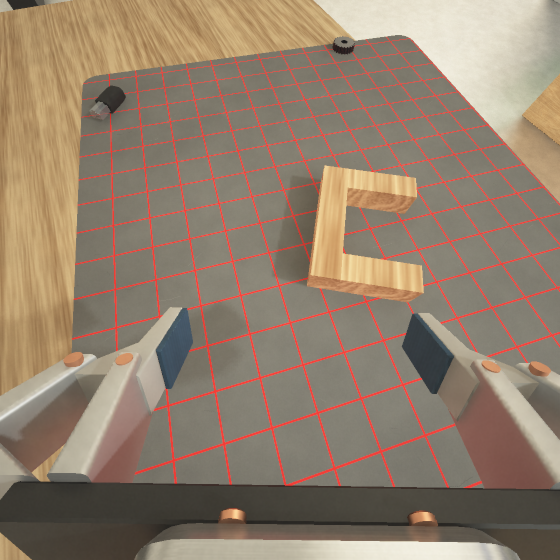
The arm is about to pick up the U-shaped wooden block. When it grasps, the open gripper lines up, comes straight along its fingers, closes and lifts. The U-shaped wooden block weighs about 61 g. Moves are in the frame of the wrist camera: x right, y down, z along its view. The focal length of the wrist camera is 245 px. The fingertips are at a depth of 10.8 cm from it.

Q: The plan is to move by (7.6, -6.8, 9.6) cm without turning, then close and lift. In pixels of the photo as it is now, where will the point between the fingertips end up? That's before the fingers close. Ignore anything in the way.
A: (381, 223)

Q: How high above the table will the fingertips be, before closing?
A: 1.1 cm

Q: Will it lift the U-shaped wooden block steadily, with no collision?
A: No.

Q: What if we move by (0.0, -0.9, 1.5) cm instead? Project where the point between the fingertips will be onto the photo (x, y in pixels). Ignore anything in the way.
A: (296, 303)

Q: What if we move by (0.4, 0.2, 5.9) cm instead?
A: (298, 314)

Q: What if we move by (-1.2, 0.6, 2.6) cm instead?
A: (273, 330)

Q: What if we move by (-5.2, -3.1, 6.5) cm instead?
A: (218, 266)
